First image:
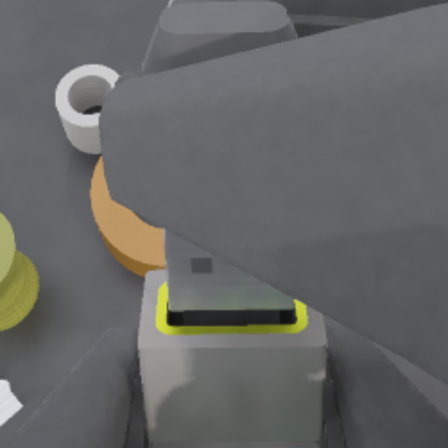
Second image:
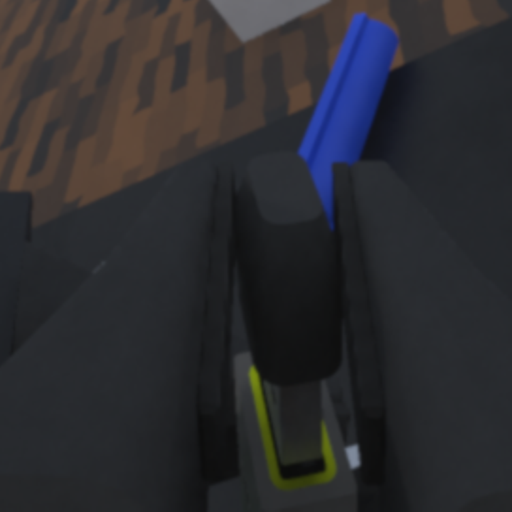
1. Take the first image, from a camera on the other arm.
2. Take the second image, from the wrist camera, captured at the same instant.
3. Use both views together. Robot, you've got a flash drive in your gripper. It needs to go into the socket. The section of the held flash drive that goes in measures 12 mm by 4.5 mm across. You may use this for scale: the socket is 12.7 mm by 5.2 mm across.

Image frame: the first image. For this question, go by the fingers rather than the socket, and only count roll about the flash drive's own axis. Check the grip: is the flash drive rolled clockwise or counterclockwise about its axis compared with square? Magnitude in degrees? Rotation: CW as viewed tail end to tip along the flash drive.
Counterclockwise, 12°
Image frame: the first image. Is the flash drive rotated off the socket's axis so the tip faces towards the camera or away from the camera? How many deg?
0°
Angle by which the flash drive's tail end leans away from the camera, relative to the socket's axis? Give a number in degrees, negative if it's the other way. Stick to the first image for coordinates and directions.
0
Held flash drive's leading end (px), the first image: (231, 294)
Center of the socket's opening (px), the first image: (230, 305)
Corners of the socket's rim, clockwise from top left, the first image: (168, 287), (292, 285), (298, 325), (165, 327)
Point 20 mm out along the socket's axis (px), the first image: (226, 133)
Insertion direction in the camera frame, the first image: [0.04, 0.90, 0.42]
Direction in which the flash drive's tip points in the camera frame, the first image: [0.04, 0.91, 0.42]
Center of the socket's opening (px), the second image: (290, 417)
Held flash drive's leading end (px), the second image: (289, 407)
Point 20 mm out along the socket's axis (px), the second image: (286, 273)
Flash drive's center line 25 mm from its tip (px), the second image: (284, 222)
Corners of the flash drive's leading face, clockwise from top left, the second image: (258, 362), (295, 355), (323, 458), (281, 467)
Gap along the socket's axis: 1.6 mm
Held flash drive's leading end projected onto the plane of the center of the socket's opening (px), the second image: (289, 418)
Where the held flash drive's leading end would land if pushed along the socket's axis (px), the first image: (231, 306)
